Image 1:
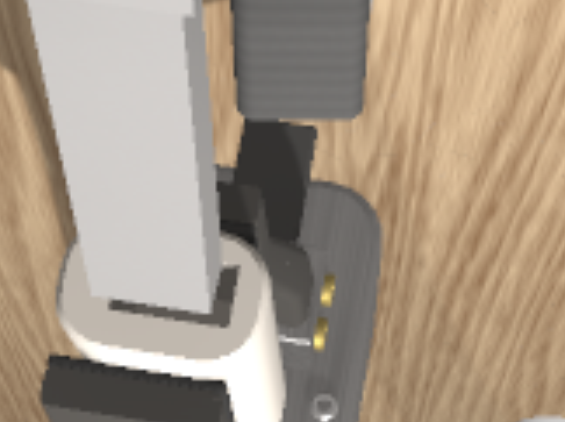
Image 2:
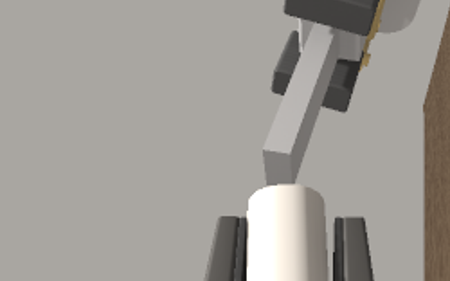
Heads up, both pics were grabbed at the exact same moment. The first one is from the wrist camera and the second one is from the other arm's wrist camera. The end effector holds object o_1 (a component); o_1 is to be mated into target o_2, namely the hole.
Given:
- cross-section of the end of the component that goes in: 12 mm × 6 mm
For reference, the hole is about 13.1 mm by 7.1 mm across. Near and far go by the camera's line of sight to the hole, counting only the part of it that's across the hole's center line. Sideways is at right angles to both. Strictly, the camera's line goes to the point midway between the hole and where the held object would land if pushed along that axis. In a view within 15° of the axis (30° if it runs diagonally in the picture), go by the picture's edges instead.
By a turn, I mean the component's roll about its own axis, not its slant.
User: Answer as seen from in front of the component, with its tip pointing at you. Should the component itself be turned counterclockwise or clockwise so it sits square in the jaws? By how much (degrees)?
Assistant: clockwise, 10°
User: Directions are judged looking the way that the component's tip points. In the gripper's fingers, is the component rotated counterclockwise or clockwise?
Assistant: clockwise
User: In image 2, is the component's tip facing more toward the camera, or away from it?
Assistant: toward
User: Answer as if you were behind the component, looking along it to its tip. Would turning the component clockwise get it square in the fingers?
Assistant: no
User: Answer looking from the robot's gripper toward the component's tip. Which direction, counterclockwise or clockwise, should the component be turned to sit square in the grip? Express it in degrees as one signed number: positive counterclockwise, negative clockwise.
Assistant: 10
